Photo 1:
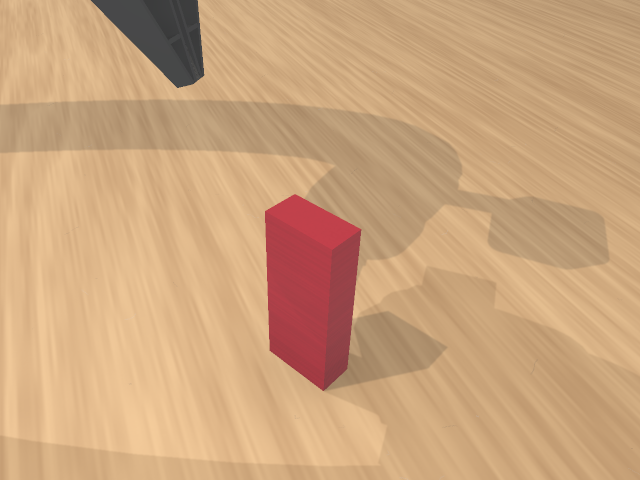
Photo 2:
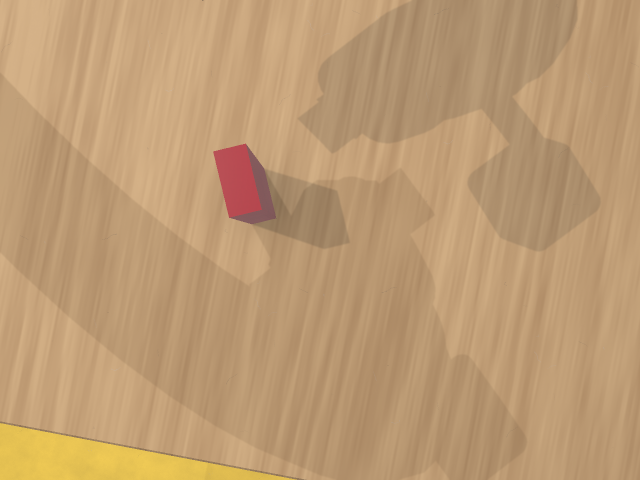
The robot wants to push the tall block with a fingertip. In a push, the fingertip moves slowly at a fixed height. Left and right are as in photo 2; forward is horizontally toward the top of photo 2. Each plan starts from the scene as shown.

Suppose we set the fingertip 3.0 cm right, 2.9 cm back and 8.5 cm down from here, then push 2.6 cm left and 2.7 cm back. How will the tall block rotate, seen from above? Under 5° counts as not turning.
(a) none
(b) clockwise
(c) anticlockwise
c

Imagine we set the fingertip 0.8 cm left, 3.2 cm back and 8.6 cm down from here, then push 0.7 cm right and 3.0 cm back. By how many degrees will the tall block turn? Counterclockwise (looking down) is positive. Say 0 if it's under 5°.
14

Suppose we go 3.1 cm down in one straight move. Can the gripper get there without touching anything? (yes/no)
yes
